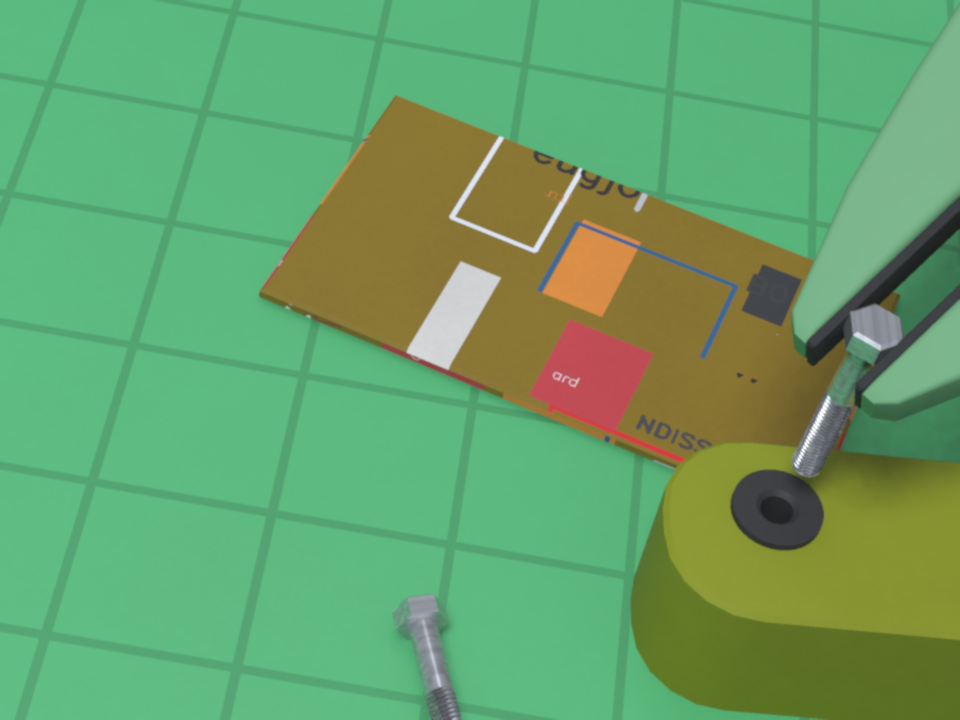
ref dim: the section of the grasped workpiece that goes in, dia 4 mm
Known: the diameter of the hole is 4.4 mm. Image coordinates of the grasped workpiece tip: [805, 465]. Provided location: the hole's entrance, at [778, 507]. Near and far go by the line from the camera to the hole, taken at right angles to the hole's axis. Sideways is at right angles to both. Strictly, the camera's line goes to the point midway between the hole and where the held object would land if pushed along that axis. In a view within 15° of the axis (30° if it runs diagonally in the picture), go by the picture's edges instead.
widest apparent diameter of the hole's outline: 35 px
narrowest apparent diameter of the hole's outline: 26 px
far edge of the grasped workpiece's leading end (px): [810, 454]
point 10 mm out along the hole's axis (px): [797, 460]
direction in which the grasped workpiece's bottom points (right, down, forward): [-0.18, 0.62, 0.77]
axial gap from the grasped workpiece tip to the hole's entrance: 6.3 mm
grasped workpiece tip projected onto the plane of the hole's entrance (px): [793, 494]
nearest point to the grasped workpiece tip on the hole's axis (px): [790, 478]
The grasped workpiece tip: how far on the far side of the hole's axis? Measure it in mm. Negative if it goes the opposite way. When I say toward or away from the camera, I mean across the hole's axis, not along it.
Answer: 3.0
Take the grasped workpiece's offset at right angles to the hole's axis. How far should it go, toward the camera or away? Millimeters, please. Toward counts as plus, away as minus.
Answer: +3.0 mm
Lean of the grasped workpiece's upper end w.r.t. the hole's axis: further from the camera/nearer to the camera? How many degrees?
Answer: 0°
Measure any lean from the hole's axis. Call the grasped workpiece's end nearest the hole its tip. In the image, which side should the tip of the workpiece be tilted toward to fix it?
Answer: Right
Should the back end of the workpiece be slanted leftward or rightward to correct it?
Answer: It should be slanted leftward.
